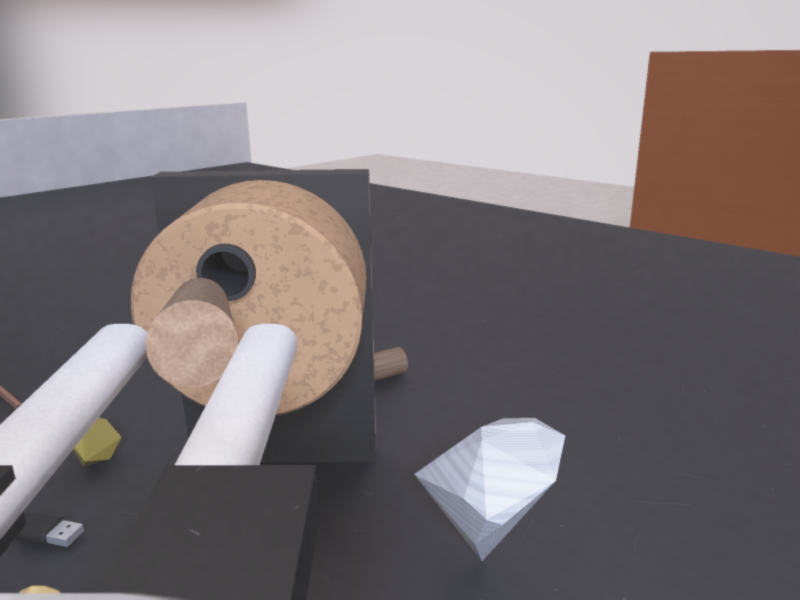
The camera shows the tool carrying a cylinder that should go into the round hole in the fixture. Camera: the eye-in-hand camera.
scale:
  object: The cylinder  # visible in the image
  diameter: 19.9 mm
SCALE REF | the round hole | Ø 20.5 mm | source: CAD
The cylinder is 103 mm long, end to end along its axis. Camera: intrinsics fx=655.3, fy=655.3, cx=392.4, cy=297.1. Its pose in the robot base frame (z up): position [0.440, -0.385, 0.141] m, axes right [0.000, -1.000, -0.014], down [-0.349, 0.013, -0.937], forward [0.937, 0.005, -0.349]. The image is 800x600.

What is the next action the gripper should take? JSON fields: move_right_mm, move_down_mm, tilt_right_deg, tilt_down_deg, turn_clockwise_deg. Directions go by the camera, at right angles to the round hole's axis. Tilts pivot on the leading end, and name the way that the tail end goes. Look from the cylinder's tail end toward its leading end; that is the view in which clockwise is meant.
{"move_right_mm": -0.1, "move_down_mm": 1.0, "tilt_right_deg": -15, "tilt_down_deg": 15, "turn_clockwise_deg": 0}
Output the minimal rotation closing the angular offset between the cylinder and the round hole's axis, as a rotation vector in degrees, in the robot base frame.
[0, -15, -16]
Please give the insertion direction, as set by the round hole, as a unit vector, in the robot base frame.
[1.00, 0.00, 0.00]
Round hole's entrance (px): [225, 274]
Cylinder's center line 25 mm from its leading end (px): [199, 310]
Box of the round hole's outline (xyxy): [201, 251, 248, 296]
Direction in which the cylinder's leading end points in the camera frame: [-0.27, -0.08, 0.96]
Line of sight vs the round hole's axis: 23.2 deg
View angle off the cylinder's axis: 5.1 deg
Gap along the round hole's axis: 3.9 cm
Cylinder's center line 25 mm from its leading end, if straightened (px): [180, 330]
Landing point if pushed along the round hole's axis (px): [225, 271]
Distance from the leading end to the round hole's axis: 0.1 cm
